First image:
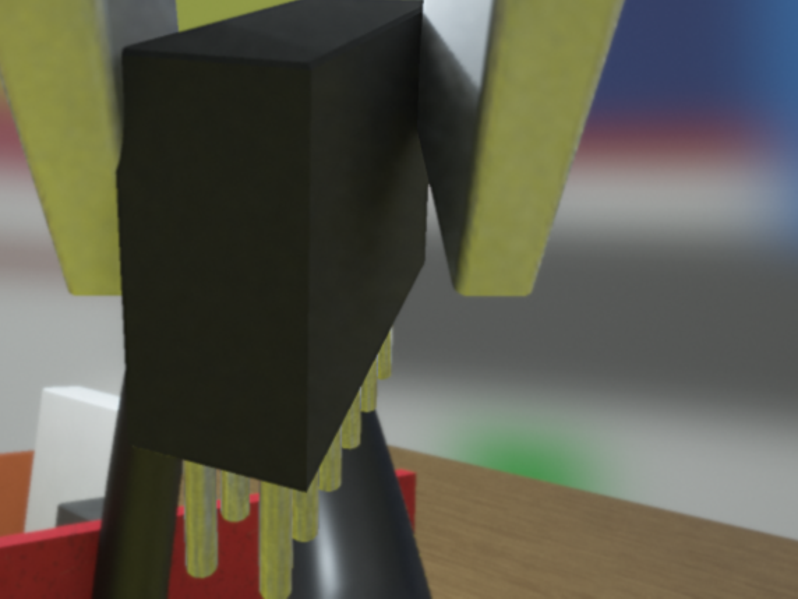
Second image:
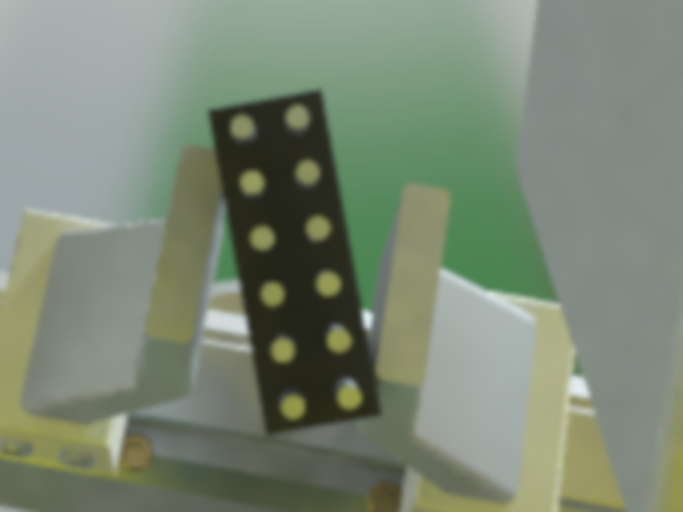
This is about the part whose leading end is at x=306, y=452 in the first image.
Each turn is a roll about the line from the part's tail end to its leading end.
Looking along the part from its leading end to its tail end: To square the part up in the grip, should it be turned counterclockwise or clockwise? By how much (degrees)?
clockwise, 20°
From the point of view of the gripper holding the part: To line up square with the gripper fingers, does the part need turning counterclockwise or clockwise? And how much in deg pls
counterclockwise, 20°
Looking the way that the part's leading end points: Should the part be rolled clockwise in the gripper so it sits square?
no
